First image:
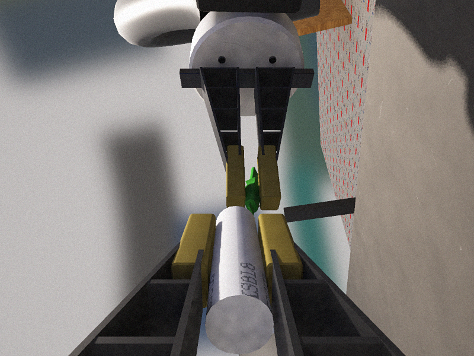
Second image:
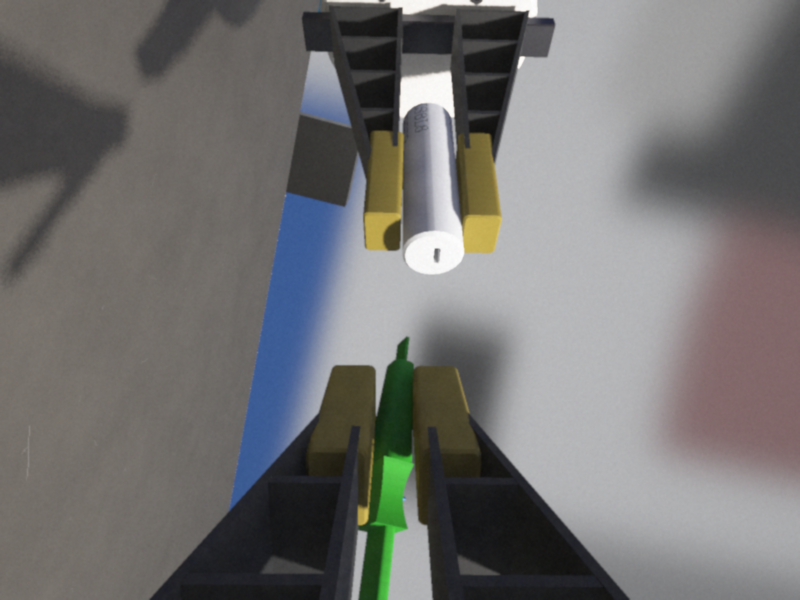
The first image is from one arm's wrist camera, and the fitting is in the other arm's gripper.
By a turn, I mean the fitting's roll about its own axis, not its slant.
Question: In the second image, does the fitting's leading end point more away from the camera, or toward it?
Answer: Away
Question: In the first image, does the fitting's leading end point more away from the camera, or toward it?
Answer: Toward
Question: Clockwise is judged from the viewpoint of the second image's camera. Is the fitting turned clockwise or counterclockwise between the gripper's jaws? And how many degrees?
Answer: Clockwise, 25.7 degrees
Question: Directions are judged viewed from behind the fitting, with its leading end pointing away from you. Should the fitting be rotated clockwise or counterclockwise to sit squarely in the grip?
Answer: Counterclockwise
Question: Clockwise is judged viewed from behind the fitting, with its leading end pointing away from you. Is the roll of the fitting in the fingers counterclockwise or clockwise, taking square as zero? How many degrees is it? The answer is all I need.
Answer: Clockwise, 25.7 degrees
